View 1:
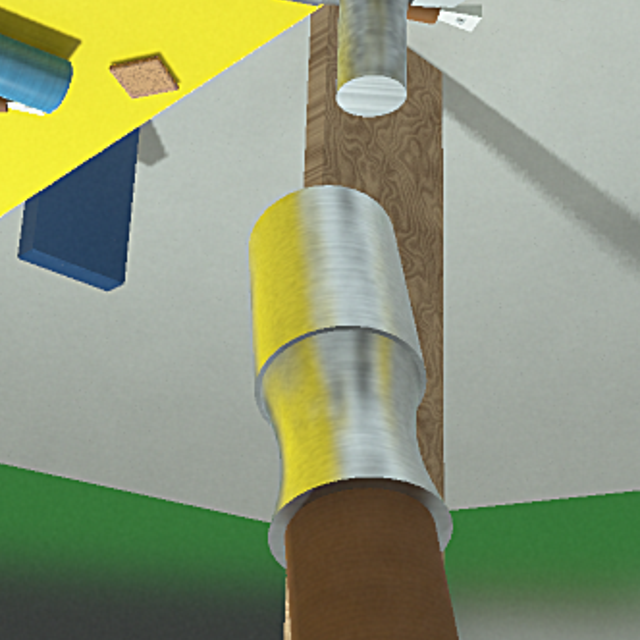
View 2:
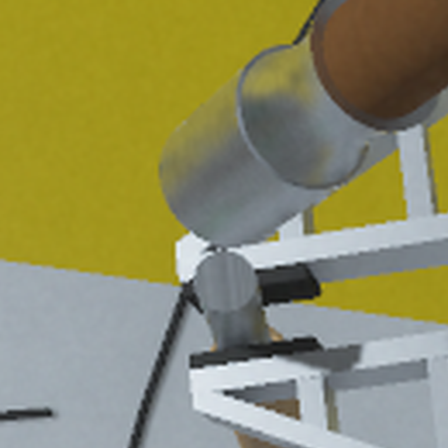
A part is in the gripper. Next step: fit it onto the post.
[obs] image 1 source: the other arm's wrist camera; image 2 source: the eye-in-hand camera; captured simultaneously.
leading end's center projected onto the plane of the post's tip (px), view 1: [326, 82]
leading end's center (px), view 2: [221, 182]
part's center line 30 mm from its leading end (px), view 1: [357, 522]
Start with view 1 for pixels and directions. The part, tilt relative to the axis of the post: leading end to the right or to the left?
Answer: left
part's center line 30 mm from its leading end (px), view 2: [372, 63]
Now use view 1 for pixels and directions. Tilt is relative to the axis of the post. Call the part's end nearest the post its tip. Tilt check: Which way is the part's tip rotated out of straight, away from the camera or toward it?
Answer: The tip is rotated 27.4° away from the camera.
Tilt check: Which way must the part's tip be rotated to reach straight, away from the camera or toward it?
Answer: The tip must be rotated 27.4° toward the camera.
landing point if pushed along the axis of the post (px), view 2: [236, 237]
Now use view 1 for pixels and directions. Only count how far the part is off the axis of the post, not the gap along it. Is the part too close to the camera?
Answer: Yes.
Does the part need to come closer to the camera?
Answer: No.
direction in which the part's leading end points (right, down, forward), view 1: [0.02, -0.72, 0.70]
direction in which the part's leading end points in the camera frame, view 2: [-0.52, 0.11, 0.85]
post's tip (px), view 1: [371, 96]
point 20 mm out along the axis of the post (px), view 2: [205, 218]
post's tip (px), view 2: [224, 280]
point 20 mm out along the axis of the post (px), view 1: [367, 294]
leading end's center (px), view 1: [320, 245]
